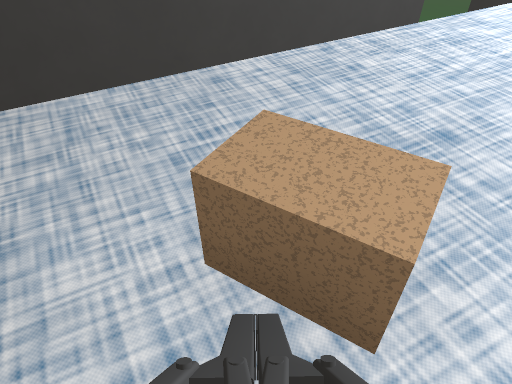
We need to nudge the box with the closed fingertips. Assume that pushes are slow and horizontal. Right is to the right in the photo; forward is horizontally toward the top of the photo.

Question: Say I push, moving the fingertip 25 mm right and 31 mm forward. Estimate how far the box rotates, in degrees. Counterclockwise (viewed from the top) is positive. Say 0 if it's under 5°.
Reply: 17
